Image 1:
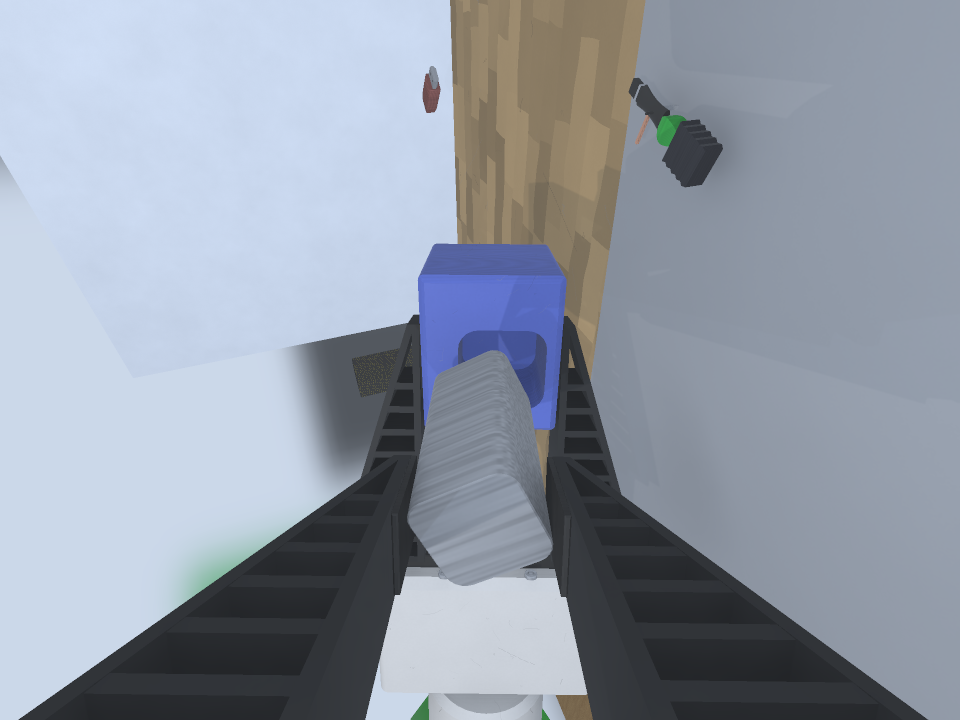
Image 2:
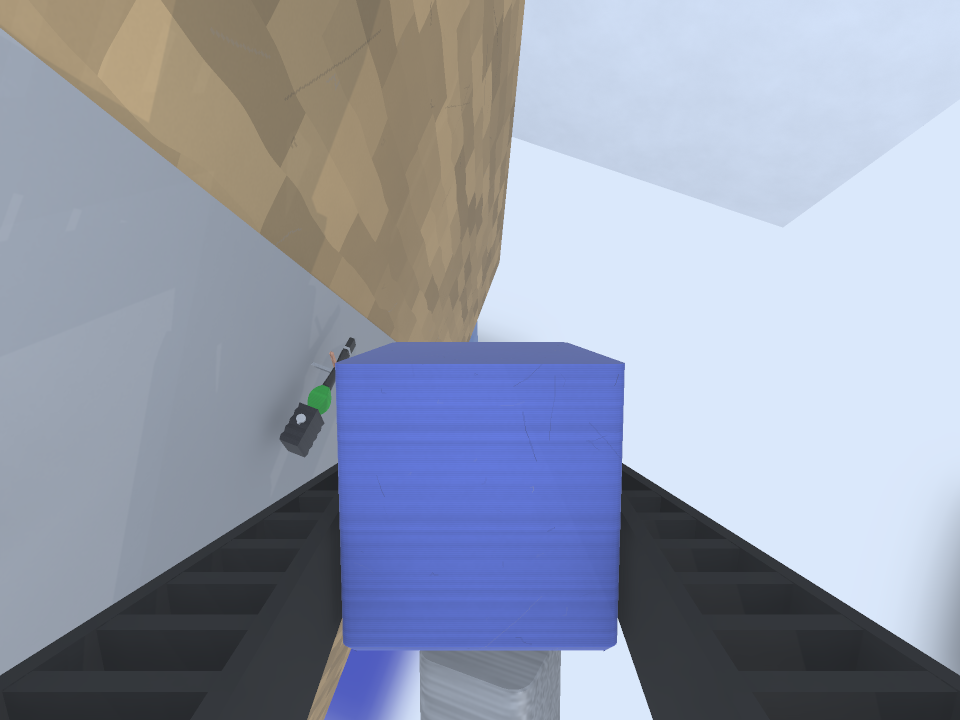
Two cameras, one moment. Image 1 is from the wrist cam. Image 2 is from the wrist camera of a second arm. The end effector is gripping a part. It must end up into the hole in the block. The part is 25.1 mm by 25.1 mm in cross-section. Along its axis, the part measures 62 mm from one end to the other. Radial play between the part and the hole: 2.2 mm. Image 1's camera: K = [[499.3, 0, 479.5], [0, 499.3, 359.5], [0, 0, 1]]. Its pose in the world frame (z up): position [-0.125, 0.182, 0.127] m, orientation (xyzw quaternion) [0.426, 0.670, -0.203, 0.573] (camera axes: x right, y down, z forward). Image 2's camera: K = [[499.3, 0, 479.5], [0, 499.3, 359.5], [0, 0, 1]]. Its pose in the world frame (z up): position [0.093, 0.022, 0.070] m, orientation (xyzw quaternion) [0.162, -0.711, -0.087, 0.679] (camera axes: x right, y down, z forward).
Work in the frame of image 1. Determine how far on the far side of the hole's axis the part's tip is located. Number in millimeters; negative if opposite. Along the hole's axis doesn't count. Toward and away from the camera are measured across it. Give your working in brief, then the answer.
Image 1: tip at (482, 393), hole at (501, 371)
Image 2: tip at (492, 637), hole at (462, 581)
Let g be the gap along the axis, d the offset away from image 1's camera, and s the offset to the right in image 1
s ≈ -6.6 mm
In image 1 it looks 6.5 mm out along the axis: 0.44 g + 0.9 d + 0.04 s = 6.5
In image 2 it looks 11.1 mm out along the axis: 0.87 g + 0.49 d - 0.04 s = 11.1
Solving: g = 11.3 mm, d = 2.0 mm
So: 2.0

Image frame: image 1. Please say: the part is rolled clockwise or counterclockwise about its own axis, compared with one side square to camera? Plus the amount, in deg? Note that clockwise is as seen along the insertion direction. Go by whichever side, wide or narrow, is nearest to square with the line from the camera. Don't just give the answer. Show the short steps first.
Across its tip, its midline runs from (447, 408) to (518, 377)
Square to the camera, that would run from (443, 393) to (521, 393)
So it's rolled about 27° counterclockwise
So: counterclockwise, 27°

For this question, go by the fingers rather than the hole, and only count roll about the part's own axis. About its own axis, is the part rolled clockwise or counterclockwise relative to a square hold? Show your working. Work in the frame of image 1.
Across its tip, its midline runs from (447, 408) to (518, 377)
Square in the fingers, that would run from (443, 393) to (521, 393)
So it's rolled about 27° counterclockwise
So: counterclockwise

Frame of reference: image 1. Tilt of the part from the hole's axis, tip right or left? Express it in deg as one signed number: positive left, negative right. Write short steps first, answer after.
Tip at (482, 393)
50 mm back along its center line: (481, 497)
If it were straight, that would be at (481, 497)
The difference has a component of 0.0 px left
At about 4.36 px/mm, that's 0.0 / 4.36 = 0.0 mm
Its tail end leans asin(0.0 / 50) = 0° that way
So: 0

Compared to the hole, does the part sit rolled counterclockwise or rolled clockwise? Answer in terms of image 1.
counterclockwise

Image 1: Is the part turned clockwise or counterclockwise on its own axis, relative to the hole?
counterclockwise
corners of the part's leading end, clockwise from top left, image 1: (429, 377), (501, 344), (534, 408), (465, 437)
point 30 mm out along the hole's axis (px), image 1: (505, 417)
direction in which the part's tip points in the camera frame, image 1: [0.01, -0.41, 0.91]
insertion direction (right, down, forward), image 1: [0.01, -0.41, 0.91]
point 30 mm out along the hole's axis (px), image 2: (463, 709)
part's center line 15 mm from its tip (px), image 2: (492, 702)
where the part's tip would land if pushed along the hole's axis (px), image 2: (492, 588)
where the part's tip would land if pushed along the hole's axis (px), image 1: (482, 377)

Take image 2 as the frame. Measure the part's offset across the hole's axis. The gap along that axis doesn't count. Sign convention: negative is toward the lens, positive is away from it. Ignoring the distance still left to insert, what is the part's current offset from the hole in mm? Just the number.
-2.5

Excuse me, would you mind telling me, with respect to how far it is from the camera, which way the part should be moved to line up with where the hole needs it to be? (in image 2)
Farther from the camera

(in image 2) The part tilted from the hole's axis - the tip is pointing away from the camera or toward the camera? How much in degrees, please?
0°
